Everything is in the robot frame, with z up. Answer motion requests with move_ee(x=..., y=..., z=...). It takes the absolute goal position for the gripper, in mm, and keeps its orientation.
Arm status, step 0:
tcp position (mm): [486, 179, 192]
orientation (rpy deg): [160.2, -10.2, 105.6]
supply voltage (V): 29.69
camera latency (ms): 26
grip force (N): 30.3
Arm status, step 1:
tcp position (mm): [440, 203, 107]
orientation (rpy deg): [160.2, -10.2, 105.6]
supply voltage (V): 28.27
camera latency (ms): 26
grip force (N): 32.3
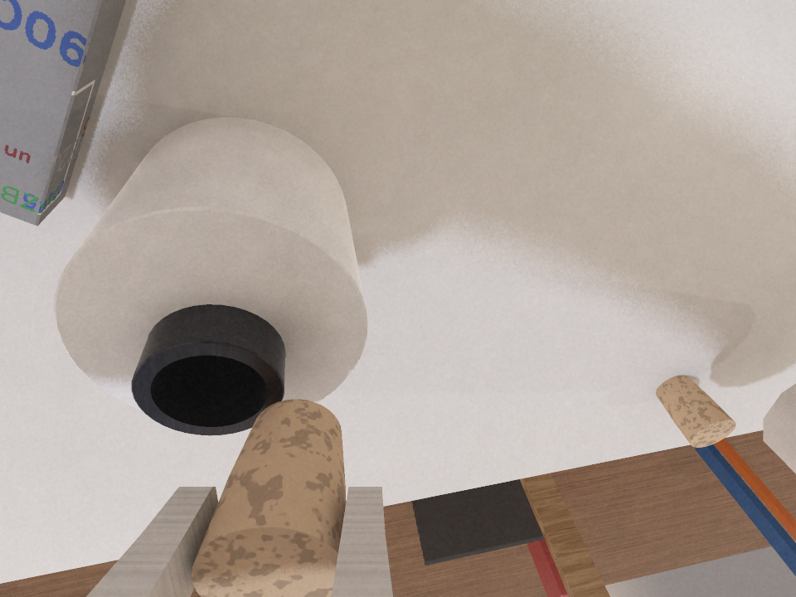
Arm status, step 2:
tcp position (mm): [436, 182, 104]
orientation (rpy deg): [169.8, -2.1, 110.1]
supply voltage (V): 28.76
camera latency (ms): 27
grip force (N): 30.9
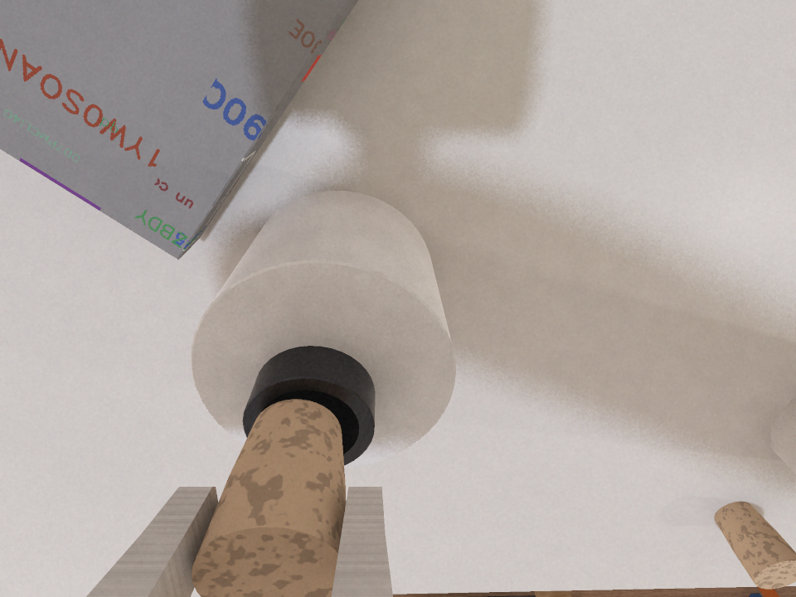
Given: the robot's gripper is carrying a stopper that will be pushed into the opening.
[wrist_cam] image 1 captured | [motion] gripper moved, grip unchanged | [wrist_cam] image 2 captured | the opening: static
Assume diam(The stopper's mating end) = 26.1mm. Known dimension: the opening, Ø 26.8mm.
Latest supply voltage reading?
28.76 V

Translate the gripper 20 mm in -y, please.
move_ee(x=436, y=162, z=104)

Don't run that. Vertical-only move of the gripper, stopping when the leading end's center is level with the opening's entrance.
move_ee(x=436, y=182, z=101)
